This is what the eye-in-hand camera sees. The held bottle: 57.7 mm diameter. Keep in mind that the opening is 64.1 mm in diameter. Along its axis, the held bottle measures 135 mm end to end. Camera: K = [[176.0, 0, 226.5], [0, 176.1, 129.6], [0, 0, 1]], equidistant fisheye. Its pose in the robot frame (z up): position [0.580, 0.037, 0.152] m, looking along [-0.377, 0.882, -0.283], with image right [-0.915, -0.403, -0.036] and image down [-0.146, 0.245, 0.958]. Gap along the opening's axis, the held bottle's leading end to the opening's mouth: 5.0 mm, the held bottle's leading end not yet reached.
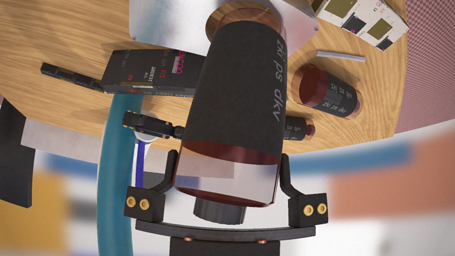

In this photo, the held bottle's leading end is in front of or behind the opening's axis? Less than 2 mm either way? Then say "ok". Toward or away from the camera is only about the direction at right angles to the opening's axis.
ok

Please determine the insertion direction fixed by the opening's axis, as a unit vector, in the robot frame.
[0.00, 0.00, -1.00]

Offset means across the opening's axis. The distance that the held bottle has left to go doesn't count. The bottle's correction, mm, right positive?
-7 mm

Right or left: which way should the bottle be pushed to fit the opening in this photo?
It should be pushed to the left.

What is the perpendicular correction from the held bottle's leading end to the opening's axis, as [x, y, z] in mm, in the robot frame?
[5.4, 4.0, 0.0]

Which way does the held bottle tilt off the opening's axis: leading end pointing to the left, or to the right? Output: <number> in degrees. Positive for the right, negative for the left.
+8

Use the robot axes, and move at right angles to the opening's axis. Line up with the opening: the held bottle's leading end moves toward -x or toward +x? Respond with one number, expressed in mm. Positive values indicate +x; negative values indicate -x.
+5

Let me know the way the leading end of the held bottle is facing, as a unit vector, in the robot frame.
[-0.14, -0.05, -0.99]
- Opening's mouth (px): [243, 31]
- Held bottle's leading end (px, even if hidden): [251, 35]
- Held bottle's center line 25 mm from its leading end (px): [247, 56]
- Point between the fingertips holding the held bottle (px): [228, 153]
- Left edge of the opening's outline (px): [206, 34]
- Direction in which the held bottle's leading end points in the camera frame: [0.19, -0.94, 0.28]
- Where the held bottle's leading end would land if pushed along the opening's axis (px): [251, 31]
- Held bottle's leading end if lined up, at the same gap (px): [243, 35]
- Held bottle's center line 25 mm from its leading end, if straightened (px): [252, 57]
